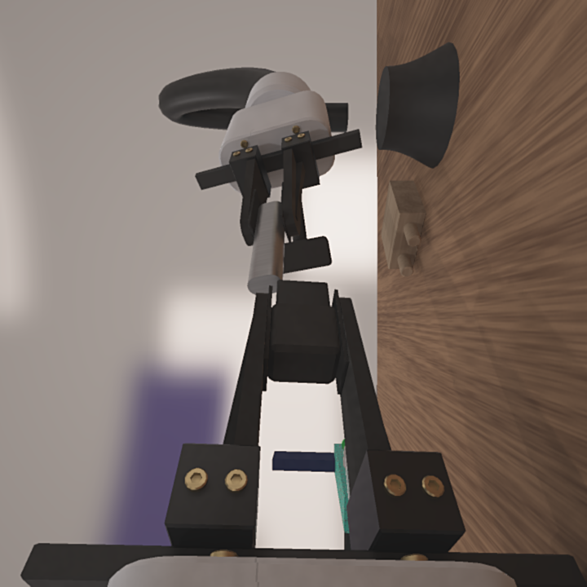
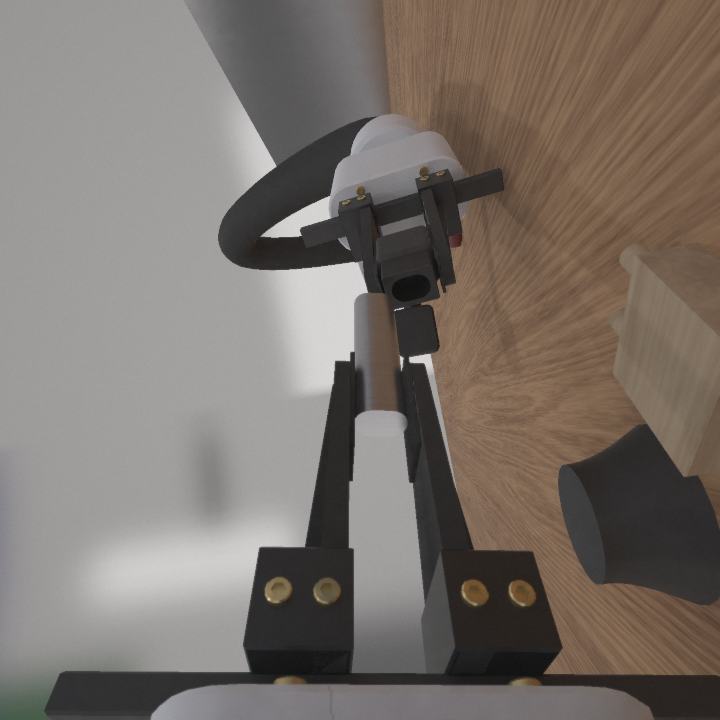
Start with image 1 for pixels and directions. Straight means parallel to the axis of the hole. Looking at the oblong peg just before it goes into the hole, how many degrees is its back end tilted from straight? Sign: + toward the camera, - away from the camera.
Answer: +3°
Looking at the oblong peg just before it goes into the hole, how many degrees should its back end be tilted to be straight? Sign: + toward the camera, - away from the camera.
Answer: -3°
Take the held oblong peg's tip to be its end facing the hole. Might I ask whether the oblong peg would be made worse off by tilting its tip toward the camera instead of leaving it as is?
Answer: No
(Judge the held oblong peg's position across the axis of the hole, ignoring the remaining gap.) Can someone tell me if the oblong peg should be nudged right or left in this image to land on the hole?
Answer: It should be nudged right.
